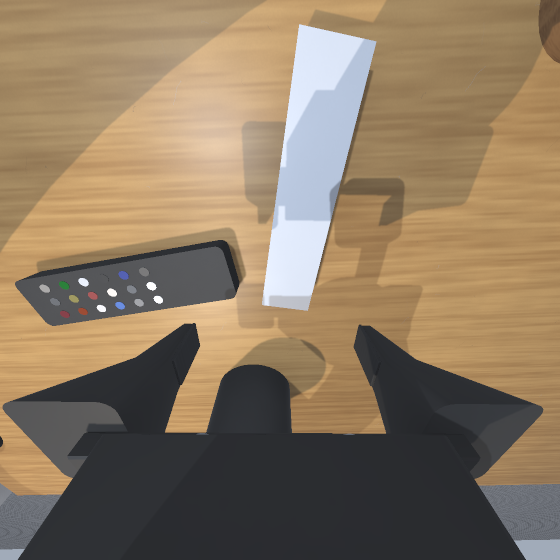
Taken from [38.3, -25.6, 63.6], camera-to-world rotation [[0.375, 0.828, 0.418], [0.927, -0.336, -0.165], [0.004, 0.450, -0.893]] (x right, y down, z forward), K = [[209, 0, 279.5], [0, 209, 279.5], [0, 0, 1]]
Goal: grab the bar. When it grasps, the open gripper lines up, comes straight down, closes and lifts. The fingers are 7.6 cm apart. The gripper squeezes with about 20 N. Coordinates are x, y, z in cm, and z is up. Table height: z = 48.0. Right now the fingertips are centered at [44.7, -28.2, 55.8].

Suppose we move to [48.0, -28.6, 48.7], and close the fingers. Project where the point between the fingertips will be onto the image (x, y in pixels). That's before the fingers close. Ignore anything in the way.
[288, 307]

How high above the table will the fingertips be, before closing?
0.7 cm

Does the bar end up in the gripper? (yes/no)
no

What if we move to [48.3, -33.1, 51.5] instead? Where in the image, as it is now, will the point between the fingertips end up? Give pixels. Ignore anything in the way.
[237, 349]

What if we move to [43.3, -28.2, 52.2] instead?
[269, 278]
